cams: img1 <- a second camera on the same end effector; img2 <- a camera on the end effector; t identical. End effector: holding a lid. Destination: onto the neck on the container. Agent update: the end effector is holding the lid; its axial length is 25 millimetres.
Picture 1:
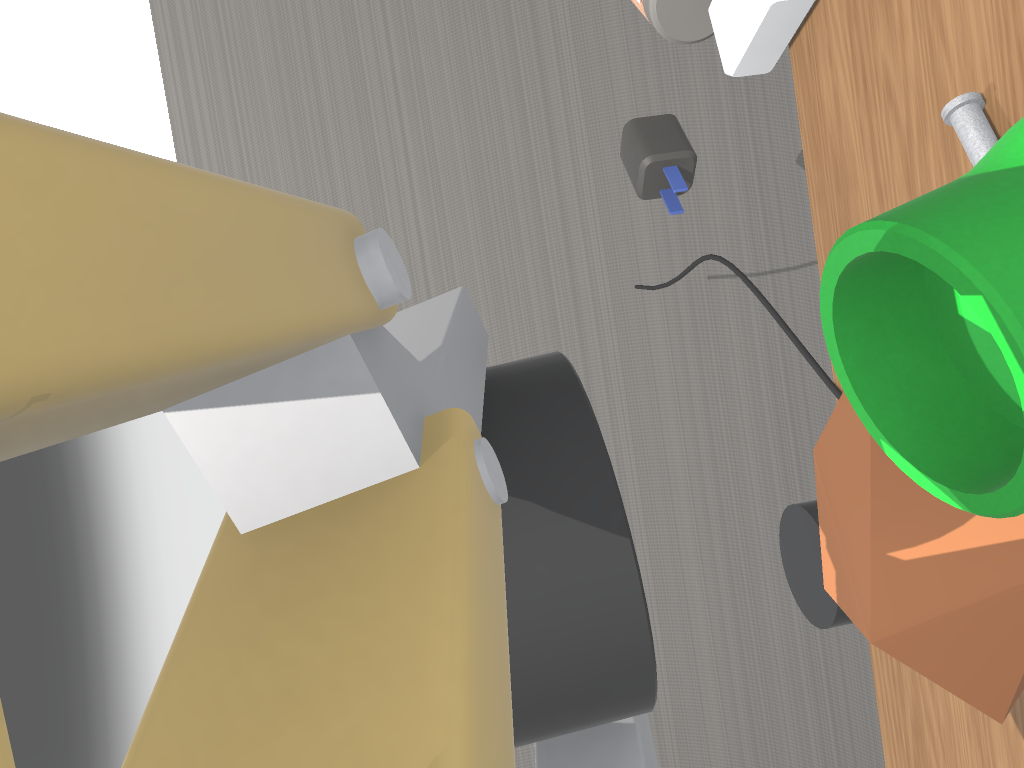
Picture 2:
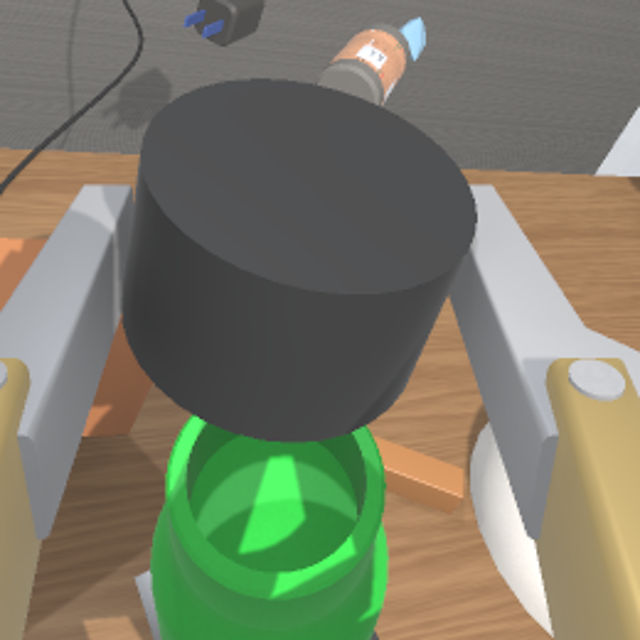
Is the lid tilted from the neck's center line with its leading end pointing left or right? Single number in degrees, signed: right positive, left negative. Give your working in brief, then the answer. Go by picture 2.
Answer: Leading end at (271, 309)
20 mm back along its center line: (303, 197)
If it were straight, that would be at (277, 210)
The difference has a component of 25.2 px right
At about 8.19 px/mm, that's 25.2 / 8.19 = 3.1 mm
Its back end leans asin(3.1 / 20) = 9° that way, so its leading end points left
Answer: -9
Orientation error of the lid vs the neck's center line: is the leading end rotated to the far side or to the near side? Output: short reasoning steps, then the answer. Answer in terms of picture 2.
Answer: If it were straight, the lid would be seen about 36° from end-on
It's seen about 44° from end-on
Its back end leans 44 - 36 = 8° to the far side, so its leading end points to the near side
Answer: Near side
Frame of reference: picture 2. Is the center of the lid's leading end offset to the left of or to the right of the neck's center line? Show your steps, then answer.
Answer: Leading end at (271, 309), neck at (276, 473)
Gap along the axis ≈ 40.0 mm
Pushed straight on, it lands at (263, 448)
Its miss has a component of 14.7 px left
Scale that way ≈ 5.9 px/mm
Offset = 14.7 / 5.9 = 2.5 mm
Answer: Left
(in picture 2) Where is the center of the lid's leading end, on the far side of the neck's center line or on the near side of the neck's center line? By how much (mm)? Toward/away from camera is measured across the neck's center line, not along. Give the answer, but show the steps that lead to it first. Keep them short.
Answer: Picture 2: leading end at (271, 309), neck at (276, 473)
Picture 1: leading end at (599, 525), neck at (916, 374)
Let g be the gap along the axis, d the offset away from picture 2's camera, and s the offset to the right in picture 2
s ≈ -2.5 mm
In picture 2 it looks 20.3 mm out along the axis: 0.42 g + 0.91 d + 0.02 s = 20.3
In picture 1 it looks 36.9 mm out along the axis: 0.86 g + 0.41 d - 0.29 s = 36.9
Solving: g = 40.3 mm, d = 3.8 mm
Answer: Far side, 3.8 mm
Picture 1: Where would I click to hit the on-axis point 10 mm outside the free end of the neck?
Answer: (842, 410)
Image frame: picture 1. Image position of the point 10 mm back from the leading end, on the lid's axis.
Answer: (514, 546)
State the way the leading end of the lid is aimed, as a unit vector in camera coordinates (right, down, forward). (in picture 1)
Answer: [0.97, -0.23, 0.07]
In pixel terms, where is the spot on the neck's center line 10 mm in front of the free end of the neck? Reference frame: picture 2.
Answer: (279, 444)
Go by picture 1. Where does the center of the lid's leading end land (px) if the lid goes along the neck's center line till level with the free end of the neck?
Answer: (895, 381)
